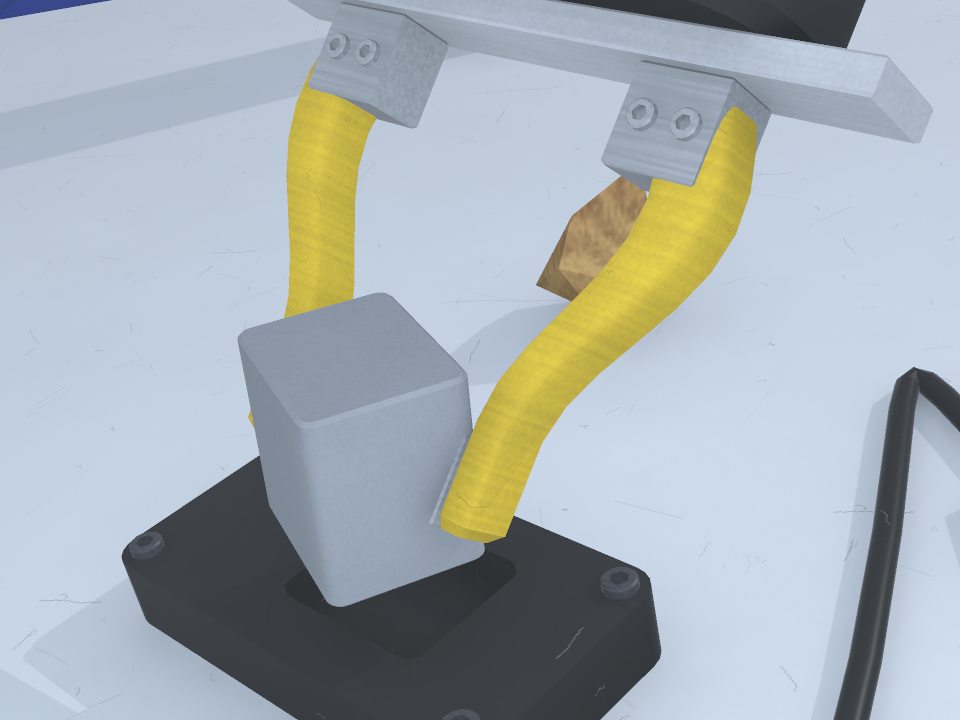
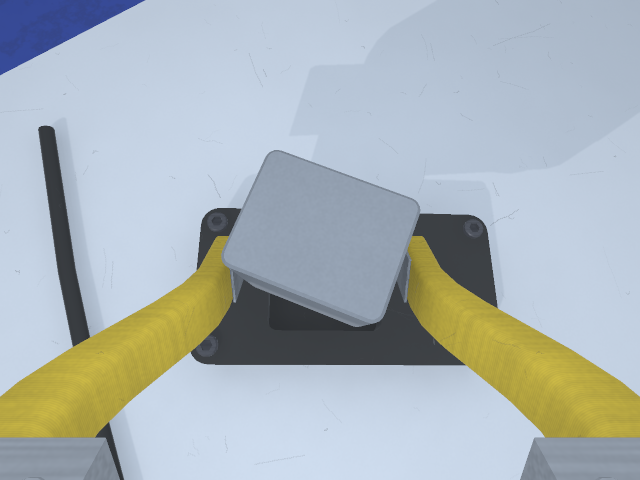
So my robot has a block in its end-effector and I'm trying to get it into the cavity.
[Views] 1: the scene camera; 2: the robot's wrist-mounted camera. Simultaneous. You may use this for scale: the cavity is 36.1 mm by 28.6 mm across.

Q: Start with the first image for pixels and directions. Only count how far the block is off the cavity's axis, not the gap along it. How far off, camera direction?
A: 4.1 mm too close to the camera.
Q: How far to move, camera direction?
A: 4.1 mm away from the camera.
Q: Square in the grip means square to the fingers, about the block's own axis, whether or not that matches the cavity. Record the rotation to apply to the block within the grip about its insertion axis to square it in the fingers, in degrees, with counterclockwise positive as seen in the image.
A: +21.5°
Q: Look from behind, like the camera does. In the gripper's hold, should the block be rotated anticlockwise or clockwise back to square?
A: It should be rotated anticlockwise by 21.5 degrees.
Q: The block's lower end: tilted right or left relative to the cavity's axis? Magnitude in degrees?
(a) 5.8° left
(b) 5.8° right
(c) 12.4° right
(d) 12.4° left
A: a
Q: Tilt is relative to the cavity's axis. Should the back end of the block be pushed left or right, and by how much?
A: Left, 5.8°
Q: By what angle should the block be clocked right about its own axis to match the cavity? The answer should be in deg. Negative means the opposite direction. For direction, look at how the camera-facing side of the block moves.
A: 21.2
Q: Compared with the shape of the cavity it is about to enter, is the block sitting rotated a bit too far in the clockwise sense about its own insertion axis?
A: Yes
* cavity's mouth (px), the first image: (399, 578)
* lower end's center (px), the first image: (373, 528)
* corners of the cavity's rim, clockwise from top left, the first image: (276, 589), (388, 505), (525, 567), (411, 664)
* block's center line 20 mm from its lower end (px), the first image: (359, 430)
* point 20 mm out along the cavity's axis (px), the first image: (374, 489)
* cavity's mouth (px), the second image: (325, 285)
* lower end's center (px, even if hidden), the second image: (321, 261)
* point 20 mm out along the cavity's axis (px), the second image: (331, 271)
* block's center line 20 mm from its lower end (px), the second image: (321, 246)
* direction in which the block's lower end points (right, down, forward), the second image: [0.00, 0.23, 0.97]
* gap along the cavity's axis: 15.0 mm
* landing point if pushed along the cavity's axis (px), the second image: (318, 273)
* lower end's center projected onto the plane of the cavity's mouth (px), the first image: (392, 595)
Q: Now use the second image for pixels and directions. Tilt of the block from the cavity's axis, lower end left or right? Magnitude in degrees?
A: right, 4.0°
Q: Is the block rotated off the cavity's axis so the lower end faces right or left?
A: right
